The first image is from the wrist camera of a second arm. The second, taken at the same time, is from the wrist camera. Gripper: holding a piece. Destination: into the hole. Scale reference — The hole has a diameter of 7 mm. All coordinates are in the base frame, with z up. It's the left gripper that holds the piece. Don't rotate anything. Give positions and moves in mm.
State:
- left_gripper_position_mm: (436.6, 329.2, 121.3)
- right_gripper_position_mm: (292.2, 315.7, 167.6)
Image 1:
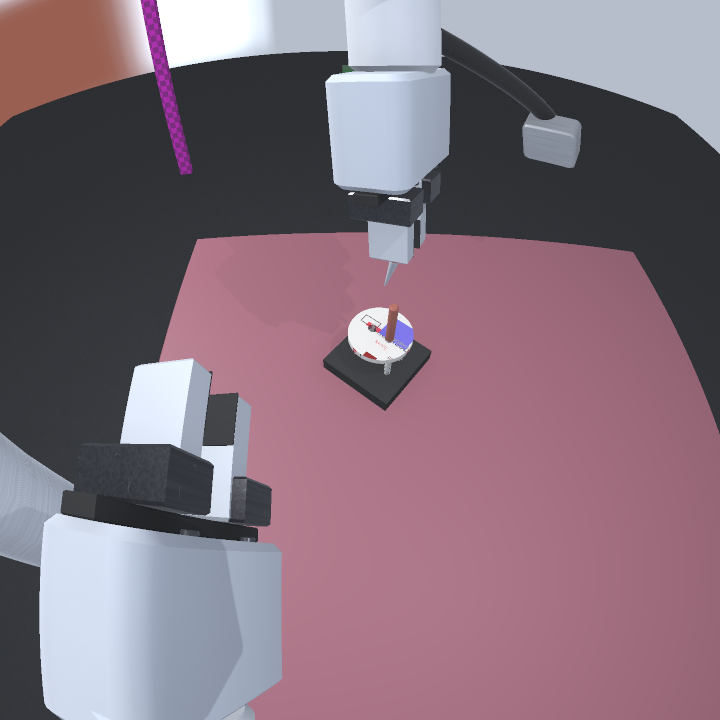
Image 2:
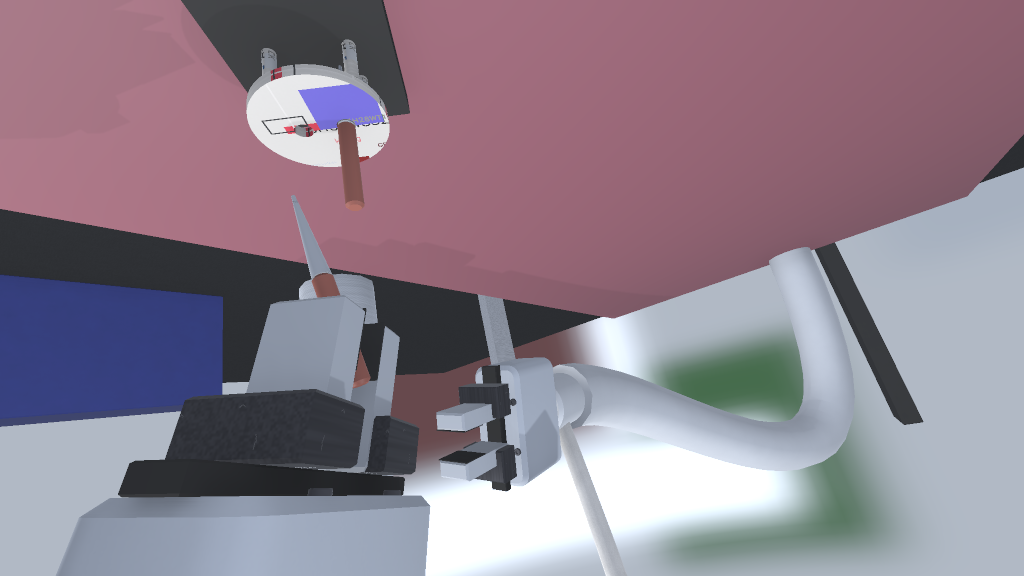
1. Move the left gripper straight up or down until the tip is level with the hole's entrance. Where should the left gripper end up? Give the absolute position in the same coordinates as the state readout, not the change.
(436.6, 329.2, 84.9)
